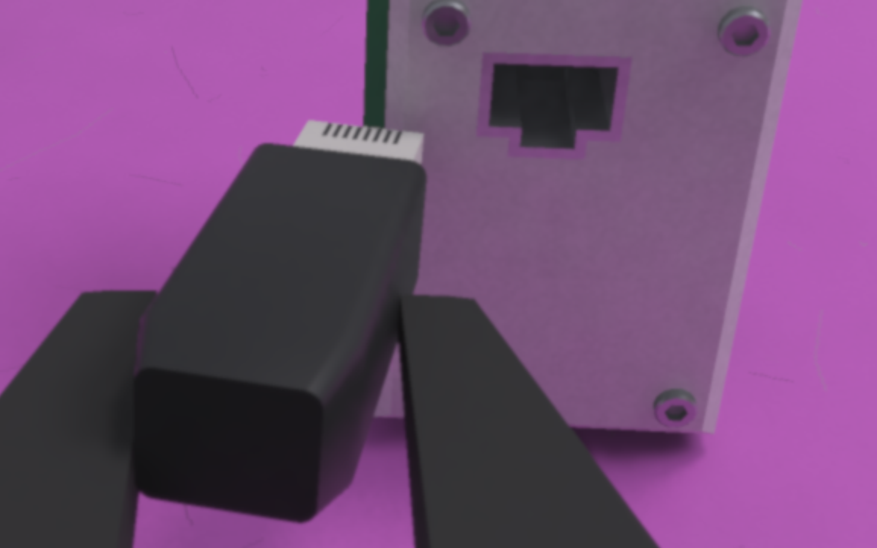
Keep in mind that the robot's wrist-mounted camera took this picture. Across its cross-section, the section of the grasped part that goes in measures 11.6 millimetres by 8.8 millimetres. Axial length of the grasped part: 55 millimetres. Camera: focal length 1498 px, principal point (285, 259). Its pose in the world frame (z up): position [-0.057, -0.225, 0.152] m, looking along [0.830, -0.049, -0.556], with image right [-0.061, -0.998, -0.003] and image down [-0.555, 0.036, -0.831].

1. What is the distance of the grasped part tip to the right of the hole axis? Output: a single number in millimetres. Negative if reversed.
-19
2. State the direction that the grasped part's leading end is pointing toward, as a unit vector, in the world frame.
[0.95, -0.27, -0.15]
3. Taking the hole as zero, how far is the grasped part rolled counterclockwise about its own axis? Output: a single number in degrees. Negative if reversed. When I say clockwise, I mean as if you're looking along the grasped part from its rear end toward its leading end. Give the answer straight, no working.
-1
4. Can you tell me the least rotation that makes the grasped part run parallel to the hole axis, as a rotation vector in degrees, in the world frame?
[-1, -8, 8]
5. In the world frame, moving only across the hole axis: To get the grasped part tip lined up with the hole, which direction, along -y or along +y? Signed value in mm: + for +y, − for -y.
-18
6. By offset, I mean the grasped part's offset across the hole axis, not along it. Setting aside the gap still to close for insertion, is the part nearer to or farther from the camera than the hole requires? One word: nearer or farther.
farther
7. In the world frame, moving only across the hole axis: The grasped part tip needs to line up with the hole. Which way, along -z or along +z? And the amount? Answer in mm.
6 mm +z
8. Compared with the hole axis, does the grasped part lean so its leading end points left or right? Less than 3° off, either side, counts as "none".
right
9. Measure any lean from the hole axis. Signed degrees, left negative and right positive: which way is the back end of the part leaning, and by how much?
-7°
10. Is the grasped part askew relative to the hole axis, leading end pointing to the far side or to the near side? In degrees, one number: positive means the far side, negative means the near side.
9
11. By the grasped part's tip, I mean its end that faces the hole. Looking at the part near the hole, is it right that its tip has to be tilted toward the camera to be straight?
Yes
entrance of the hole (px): (552, 97)
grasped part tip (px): (364, 157)
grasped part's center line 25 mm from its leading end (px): (314, 261)
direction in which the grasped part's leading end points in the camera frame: [0.22, -0.42, 0.88]
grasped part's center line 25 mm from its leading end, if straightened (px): (352, 301)
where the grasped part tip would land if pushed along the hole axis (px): (365, 144)
